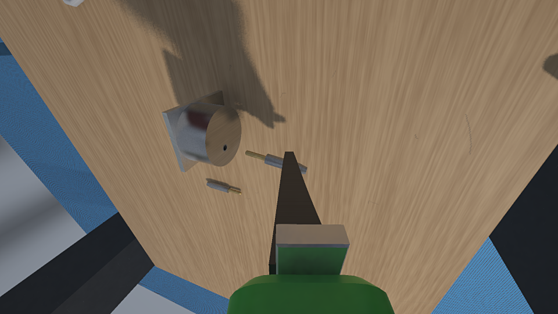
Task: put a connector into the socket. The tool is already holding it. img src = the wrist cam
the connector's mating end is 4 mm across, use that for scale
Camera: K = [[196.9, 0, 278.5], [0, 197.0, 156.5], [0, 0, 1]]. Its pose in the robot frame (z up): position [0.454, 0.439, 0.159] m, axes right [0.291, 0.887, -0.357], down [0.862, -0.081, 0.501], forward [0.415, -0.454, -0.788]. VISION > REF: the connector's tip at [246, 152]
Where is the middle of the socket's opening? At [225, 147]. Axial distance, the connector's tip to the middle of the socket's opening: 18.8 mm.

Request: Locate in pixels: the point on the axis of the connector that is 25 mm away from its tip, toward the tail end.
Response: [274, 161]
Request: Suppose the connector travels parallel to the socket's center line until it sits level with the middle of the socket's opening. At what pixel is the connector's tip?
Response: [225, 148]
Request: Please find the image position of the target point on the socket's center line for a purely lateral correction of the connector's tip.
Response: [245, 152]
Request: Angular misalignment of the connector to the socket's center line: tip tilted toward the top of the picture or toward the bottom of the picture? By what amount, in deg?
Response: 5° up
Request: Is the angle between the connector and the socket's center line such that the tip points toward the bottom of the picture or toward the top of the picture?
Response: Up
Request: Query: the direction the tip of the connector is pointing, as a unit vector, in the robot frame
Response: [-0.41, -0.91, 0.01]
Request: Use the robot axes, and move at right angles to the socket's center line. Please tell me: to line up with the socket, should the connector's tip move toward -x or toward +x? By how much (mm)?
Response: 0.8 mm -x
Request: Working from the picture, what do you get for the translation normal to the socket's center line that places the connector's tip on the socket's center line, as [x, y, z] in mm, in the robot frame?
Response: [-0.8, 0.3, 1.1]
